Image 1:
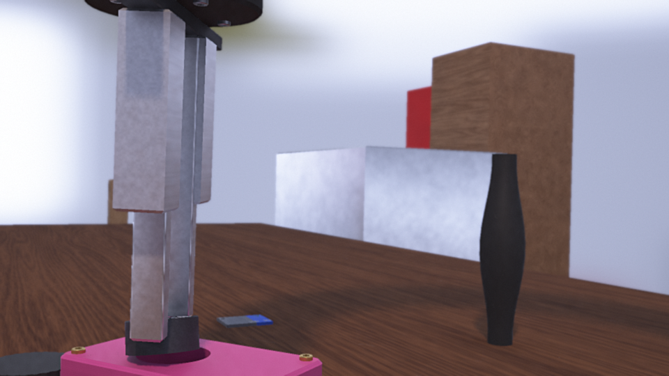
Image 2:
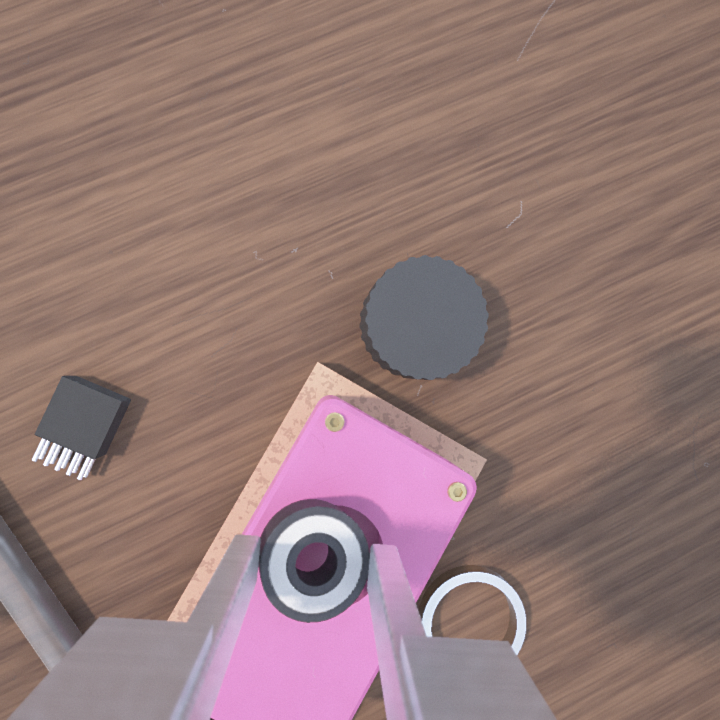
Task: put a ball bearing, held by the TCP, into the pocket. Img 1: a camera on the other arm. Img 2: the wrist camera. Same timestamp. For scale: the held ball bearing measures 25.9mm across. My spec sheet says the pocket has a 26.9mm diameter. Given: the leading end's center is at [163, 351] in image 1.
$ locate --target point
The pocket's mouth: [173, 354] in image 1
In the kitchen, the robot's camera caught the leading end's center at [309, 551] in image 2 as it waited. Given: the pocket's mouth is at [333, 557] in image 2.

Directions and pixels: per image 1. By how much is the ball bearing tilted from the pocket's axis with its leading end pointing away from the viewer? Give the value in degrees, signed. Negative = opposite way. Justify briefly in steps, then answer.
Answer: If it were straight, the ball bearing would be seen about 76° from end-on
It's seen about 86° from end-on
Its tail end leans 86 - 76 = 10° away from the viewer, so its leading end points toward the viewer
So: -10

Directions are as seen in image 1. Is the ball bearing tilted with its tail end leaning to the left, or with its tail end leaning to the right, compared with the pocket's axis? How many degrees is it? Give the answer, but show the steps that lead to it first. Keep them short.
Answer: Leading end at [163, 351]
10 mm back along its center line: [162, 323]
If it were straight, that would be at [163, 323]
The difference has a component of 1.6 px to the left
At about 2.86 px/mm, that's 1.6 / 2.86 = 0.6 mm
Its tail end leans asin(0.6 / 10) = 3° that way, so its leading end points to the right
So: Left, 3 deg

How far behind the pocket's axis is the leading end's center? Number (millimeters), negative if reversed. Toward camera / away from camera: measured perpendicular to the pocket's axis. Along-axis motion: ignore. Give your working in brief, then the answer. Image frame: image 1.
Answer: Image 1: leading end at [163, 351], pocket at [173, 354]
Image 2: leading end at [309, 551], pocket at [333, 557]
Let g be the gap along the axis, d the offset away from image 1's camera, and s the offset to the right in image 1
s ≈ -3.8 mm
In image 1 it looks 1.1 mm out along the axis: 0.97 g + 0.25 d = 1.1
In image 2 it looks -5.9 mm across the axis (right is positive): 0.99 d + 0.1 s = -5.9
Solving: g = 2.6 mm, d = -5.6 mm
So: -5.6
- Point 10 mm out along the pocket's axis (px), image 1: [174, 327]
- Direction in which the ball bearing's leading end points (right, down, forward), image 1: [0.07, 0.99, -0.15]
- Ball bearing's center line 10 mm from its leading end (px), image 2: [315, 562]
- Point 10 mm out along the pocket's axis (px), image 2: [334, 572]
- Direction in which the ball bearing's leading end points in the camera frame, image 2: [-0.25, 0.11, 0.96]
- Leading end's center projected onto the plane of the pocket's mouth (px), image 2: [309, 547]
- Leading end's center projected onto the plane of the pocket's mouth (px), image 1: [162, 358]

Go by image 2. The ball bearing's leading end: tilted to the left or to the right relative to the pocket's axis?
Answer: Left
